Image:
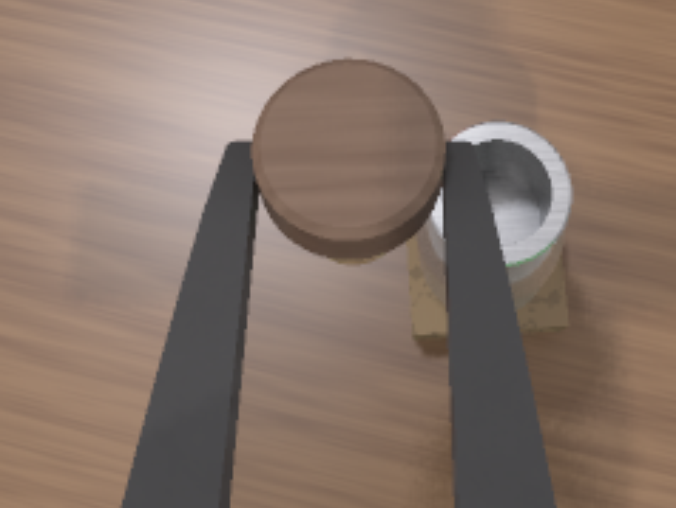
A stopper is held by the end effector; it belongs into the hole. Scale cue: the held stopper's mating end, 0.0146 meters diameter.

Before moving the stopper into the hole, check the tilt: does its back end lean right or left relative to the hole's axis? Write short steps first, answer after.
Bottom at (354, 215)
20 mm back along its center line: (349, 154)
If it were straight, that would be at (341, 184)
The difference has a component of 7.6 px right
At about 9.4 px/mm, that's 7.6 / 9.4 = 0.8 mm
Its back end leans asin(0.8 / 20) = 2° that way, so its bottom points left
=> right

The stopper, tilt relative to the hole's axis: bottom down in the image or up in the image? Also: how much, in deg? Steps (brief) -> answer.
Bottom at (354, 215)
20 mm back along its center line: (349, 154)
If it were straight, that would be at (341, 184)
The difference has a component of 30.6 px up in the image
At about 9.34 px/mm, that's 30.6 / 9.34 = 3.3 mm
Its back end leans asin(3.3 / 20) = 9° that way, so its bottom points down in the image
=> down, 9 degrees

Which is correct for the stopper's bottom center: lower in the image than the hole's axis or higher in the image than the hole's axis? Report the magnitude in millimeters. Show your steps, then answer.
Bottom at (354, 215), hole at (498, 191)
Gap along the axis ≈ 27.2 mm
Pushed straight in, it lands at (367, 246)
Its miss has a component of 54.0 px down in the image
Scale that way ≈ 7.01 px/mm
Offset = 54.0 / 7.01 = 7.7 mm
=> lower, 7.7 mm

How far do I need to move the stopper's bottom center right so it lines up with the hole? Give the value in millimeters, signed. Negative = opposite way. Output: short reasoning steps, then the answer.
Bottom at (354, 215), hole at (498, 191)
Gap along the axis ≈ 27.2 mm
Pushed straight in, it lands at (367, 246)
Its miss has a component of 132.3 px left
Scale that way ≈ 6.97 px/mm
Offset = 132.3 / 6.97 = 19.0 mm
=> 19.0

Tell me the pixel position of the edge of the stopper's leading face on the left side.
(303, 215)

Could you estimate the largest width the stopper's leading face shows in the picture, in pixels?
101 px

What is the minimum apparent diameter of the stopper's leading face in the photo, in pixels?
96 px

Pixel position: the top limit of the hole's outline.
(497, 139)

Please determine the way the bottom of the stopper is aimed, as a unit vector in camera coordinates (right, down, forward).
[0.00, 0.50, 0.87]
